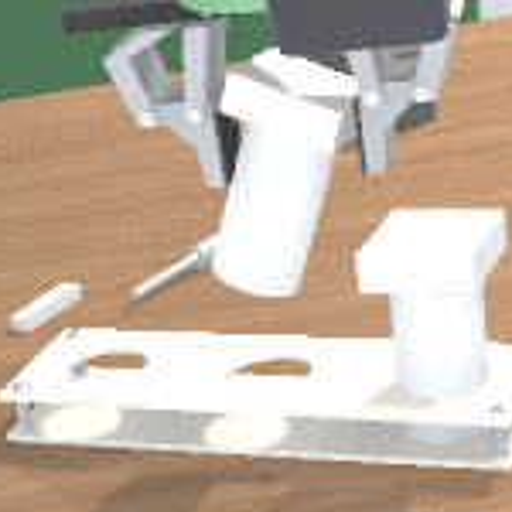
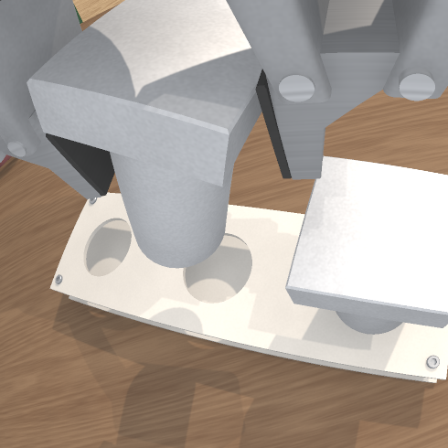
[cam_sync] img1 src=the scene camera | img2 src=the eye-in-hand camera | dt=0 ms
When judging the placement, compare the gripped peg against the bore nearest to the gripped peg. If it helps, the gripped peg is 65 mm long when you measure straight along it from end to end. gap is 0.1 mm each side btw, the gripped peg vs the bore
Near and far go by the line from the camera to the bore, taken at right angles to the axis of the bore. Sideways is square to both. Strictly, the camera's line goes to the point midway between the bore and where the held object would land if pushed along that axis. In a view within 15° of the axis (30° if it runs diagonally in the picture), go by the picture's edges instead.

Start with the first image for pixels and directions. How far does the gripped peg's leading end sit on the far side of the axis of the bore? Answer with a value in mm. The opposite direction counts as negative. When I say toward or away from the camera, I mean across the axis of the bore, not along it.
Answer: 0.0

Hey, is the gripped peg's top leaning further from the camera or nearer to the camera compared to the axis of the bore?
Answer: Nearer

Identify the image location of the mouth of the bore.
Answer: (269, 371)

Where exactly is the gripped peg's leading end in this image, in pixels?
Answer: (255, 275)

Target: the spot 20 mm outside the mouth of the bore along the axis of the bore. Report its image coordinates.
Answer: (261, 316)

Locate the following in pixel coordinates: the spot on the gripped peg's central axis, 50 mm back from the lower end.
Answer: (293, 127)

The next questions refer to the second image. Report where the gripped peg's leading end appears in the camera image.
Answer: (179, 224)

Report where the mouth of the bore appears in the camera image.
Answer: (216, 266)

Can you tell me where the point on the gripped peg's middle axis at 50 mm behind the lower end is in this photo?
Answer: (173, 98)

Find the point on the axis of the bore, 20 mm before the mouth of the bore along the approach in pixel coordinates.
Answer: (196, 244)

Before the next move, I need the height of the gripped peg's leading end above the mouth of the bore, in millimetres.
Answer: 34.2 mm

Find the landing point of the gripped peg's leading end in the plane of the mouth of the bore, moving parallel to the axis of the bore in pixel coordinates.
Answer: (216, 266)

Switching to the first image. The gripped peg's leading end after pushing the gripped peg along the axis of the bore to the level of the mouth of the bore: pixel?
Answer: (269, 371)

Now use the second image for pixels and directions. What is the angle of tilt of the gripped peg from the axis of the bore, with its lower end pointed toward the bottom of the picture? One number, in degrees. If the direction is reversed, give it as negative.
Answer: 16

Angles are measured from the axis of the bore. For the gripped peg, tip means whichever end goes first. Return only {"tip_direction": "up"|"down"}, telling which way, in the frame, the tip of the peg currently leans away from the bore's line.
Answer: {"tip_direction": "down"}
